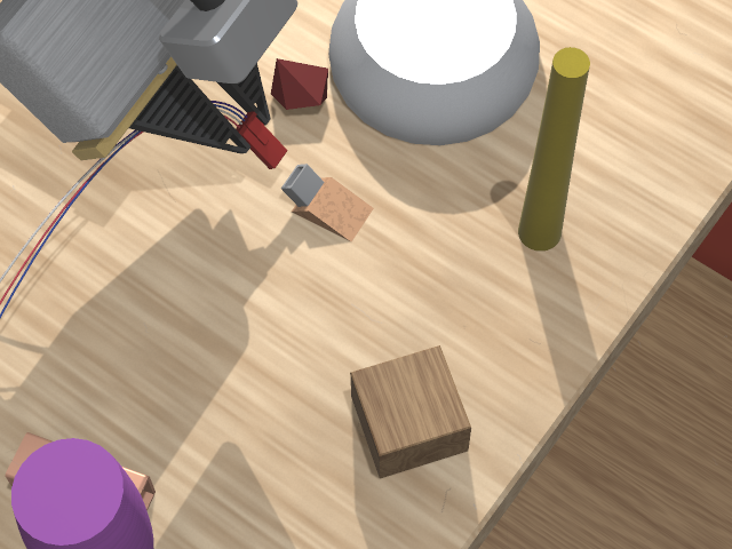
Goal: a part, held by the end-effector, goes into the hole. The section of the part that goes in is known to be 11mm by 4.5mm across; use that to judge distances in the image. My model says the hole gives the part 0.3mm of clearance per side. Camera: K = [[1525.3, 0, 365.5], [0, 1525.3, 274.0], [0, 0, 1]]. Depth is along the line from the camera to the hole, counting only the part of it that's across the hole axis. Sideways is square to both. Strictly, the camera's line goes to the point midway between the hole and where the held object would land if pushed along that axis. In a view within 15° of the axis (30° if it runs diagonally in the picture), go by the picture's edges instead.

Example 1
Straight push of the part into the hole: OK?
Yes. It's lined up and straight, so slide it straight in.
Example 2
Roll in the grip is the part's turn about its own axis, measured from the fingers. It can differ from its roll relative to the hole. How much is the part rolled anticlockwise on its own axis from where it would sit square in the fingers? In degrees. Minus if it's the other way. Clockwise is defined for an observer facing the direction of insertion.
0.0
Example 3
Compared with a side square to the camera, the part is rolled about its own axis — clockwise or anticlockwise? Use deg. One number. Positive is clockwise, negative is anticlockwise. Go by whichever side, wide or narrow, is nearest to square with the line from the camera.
-27.2
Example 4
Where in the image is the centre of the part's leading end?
(278, 160)
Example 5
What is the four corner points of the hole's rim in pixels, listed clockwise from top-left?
(297, 166), (304, 166), (290, 185), (283, 186)
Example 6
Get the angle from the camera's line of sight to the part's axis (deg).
66.9 degrees
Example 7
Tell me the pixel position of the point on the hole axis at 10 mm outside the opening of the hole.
(279, 161)
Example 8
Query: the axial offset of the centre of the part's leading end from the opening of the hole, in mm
10.6 mm
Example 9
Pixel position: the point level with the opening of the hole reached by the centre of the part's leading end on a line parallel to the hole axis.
(294, 176)
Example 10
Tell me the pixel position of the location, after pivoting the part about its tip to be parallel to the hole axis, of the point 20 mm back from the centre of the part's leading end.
(249, 128)
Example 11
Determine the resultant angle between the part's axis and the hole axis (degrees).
0.0 degrees
